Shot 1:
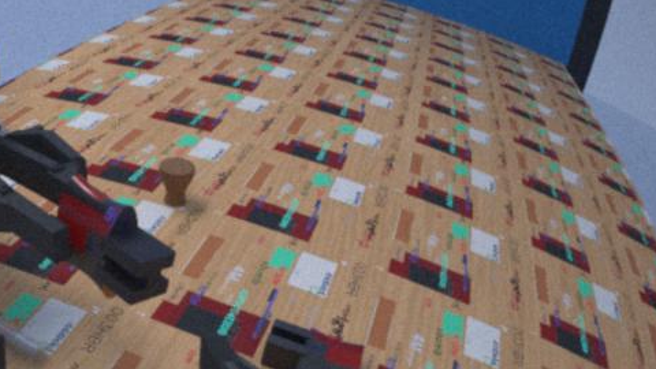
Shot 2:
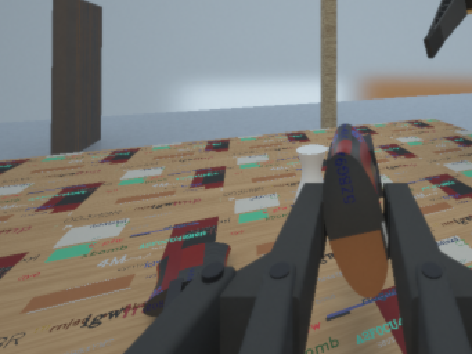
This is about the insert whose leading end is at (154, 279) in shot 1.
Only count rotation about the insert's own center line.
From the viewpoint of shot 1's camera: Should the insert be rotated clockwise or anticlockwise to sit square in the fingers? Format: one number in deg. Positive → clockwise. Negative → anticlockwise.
-12.6
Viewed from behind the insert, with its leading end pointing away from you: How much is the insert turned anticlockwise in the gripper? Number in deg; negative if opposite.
12.6
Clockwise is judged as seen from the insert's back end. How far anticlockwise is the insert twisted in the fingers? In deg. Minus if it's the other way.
12.6
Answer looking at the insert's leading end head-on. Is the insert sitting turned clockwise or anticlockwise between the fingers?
clockwise
